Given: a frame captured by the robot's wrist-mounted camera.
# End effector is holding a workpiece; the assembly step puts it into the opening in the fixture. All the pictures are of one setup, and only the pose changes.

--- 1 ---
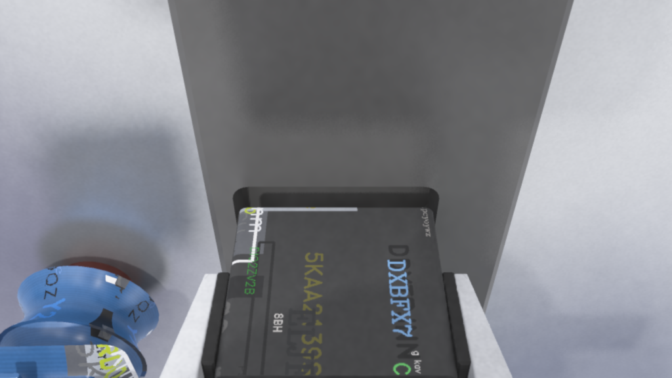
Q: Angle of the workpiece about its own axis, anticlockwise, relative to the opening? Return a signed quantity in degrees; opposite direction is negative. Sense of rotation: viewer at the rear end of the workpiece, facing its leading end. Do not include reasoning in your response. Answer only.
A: 0.0
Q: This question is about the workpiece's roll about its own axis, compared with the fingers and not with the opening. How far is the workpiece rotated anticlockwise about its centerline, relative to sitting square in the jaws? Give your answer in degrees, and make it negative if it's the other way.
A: 0.0
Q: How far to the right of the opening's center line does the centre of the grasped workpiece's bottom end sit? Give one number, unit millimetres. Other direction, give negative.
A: 0.0
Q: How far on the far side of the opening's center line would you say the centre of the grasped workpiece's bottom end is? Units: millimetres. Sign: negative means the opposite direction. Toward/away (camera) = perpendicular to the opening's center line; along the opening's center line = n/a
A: 0.0
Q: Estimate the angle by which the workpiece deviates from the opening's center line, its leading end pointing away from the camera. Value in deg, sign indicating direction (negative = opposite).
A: 0.0
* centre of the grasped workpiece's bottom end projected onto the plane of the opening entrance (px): (335, 217)

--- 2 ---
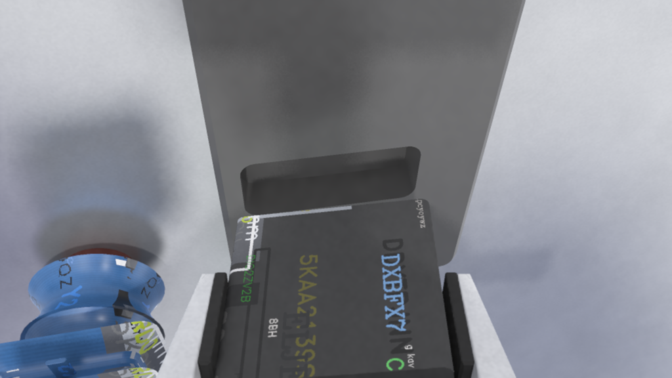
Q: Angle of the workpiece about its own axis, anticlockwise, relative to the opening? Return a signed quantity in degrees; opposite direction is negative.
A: 9.0
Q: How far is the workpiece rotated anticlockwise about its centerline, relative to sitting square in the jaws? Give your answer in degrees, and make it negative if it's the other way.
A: 8.4
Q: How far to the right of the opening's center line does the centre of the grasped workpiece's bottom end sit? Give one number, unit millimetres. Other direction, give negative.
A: -1.6
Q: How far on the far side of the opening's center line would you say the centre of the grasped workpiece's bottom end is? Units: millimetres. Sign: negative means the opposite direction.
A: -8.6
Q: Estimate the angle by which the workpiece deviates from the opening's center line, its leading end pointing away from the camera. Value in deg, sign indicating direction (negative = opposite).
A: 6.1
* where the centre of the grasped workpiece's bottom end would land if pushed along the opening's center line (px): (320, 160)

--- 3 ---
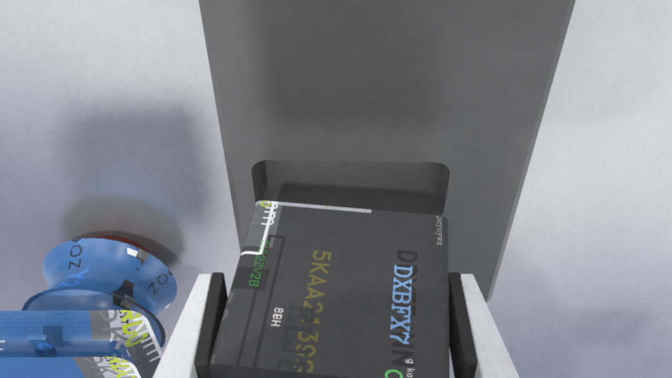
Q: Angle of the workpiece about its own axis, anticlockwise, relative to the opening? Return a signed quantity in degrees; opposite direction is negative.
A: -0.1
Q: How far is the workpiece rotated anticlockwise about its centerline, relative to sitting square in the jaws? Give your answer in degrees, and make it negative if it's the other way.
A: 0.0
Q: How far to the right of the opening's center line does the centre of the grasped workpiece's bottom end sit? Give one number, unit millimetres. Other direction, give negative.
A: 0.0
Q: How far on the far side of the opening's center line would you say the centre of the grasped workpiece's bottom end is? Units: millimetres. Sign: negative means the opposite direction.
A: 0.0
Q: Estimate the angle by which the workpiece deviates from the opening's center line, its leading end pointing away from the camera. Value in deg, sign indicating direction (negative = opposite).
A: -0.2
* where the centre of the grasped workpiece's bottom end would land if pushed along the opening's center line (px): (350, 192)
